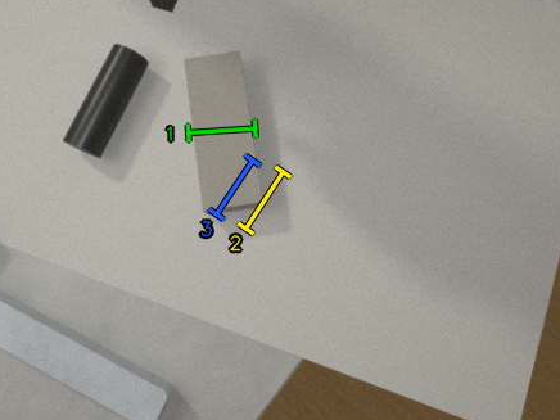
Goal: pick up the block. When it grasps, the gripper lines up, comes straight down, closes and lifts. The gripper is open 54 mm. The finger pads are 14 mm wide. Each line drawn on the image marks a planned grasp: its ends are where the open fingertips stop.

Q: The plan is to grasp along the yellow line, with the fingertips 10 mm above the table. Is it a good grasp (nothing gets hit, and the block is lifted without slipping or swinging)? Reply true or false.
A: false
